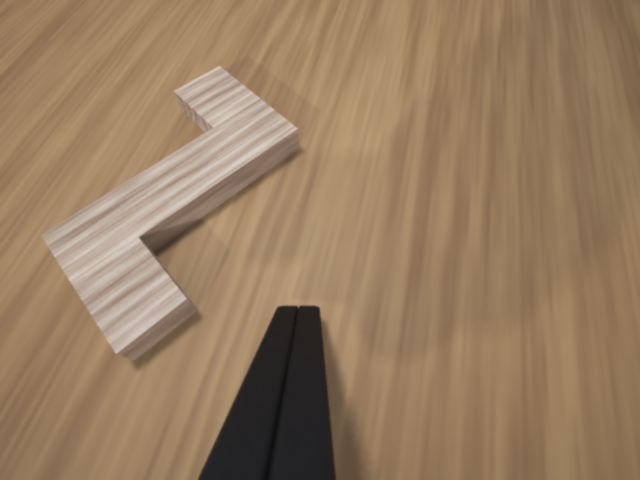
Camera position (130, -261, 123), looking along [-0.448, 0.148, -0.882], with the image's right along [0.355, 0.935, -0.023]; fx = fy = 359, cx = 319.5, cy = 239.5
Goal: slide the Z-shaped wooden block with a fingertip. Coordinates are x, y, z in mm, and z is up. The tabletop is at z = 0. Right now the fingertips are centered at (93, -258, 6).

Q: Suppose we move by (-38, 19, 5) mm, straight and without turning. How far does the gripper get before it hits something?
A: All the way

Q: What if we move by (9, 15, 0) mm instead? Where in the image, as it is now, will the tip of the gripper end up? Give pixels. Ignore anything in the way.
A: (351, 319)

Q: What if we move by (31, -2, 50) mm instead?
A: (326, 390)
